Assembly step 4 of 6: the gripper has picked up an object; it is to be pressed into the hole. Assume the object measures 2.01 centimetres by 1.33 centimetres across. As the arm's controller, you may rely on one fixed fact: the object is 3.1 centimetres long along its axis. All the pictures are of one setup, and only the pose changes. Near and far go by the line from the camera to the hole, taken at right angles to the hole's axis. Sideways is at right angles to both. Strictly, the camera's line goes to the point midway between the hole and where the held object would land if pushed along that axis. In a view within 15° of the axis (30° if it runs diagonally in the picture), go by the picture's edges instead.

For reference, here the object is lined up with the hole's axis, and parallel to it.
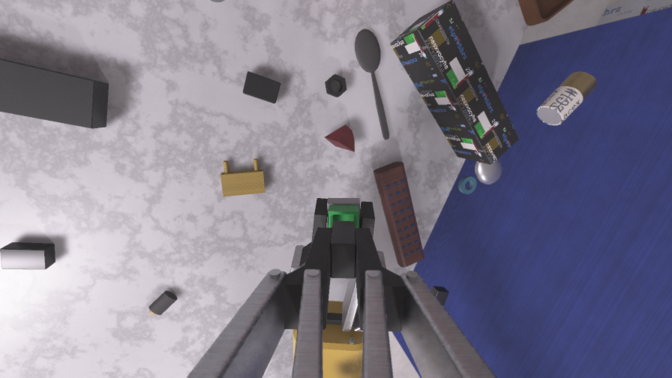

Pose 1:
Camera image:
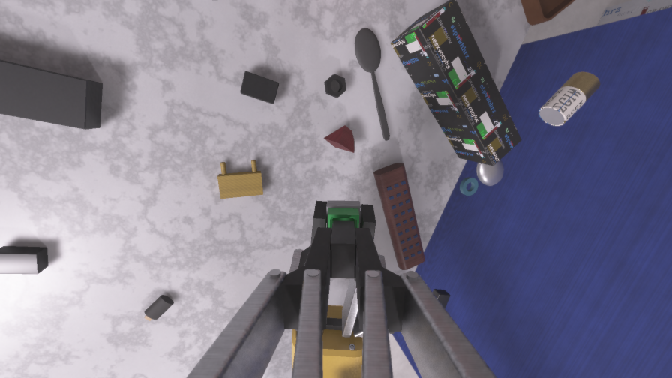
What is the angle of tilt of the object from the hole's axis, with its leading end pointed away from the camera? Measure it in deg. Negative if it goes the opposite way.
0
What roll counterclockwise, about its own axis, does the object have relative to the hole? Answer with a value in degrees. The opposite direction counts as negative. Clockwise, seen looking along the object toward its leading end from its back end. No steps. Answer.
0
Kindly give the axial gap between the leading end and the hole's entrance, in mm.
2

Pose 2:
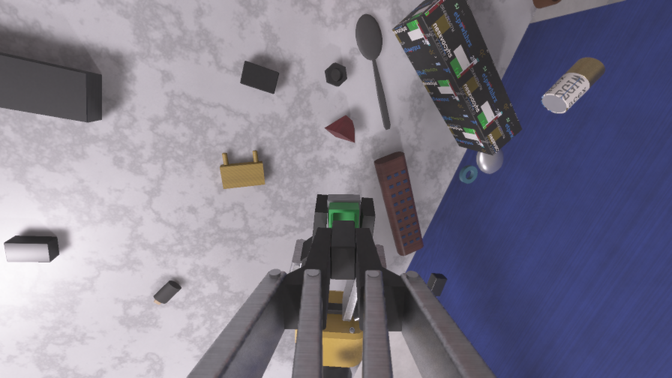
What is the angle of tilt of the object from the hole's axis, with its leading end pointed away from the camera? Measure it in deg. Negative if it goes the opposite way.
0
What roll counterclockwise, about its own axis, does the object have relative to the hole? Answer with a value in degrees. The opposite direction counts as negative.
0
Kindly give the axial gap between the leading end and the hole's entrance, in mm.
9

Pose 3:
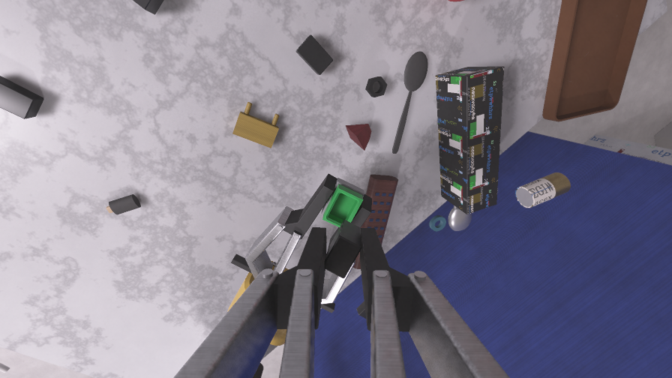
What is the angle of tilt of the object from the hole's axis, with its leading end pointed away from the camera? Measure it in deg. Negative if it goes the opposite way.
6
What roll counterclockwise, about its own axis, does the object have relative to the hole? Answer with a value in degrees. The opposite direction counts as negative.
-1
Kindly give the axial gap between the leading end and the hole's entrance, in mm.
28

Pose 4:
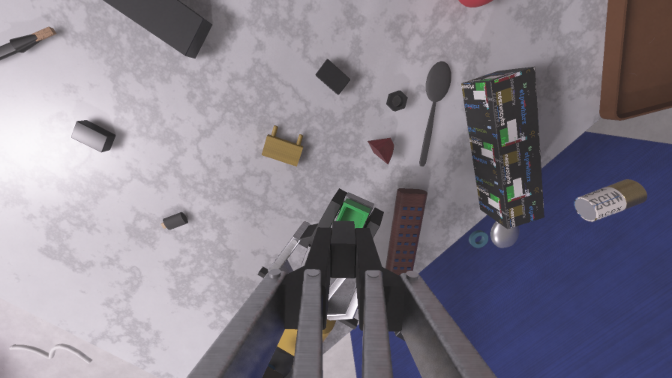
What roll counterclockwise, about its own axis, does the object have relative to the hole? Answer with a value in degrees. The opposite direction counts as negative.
22
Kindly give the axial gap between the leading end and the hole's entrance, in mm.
28

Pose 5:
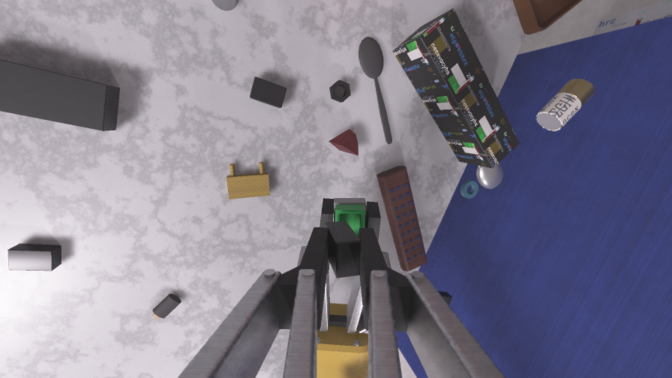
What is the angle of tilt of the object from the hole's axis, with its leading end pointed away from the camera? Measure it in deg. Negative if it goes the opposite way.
1
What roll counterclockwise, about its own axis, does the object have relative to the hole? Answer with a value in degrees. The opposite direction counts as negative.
0
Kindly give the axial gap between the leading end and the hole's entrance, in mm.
11

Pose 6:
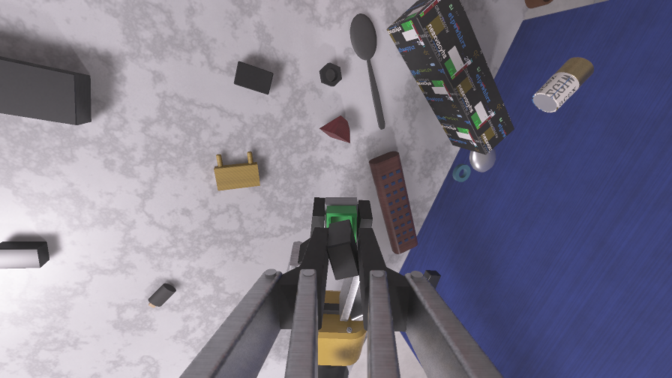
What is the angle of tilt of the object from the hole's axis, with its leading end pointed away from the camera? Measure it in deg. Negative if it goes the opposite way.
5
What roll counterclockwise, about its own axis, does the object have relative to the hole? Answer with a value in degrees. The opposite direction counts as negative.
15
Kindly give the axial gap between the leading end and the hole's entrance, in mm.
9

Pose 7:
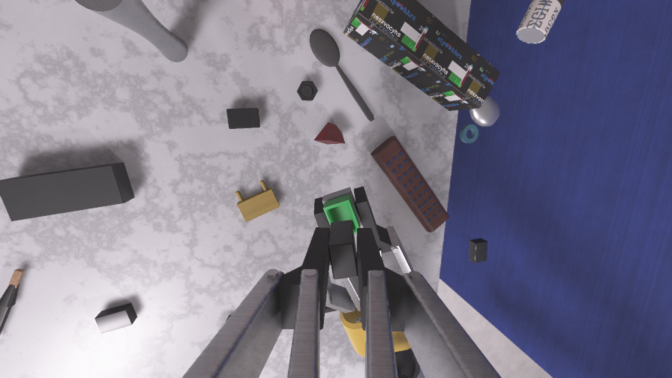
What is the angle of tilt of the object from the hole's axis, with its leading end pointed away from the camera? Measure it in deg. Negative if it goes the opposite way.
3
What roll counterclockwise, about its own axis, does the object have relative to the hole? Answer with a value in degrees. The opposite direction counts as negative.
-11
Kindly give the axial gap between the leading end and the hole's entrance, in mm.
27
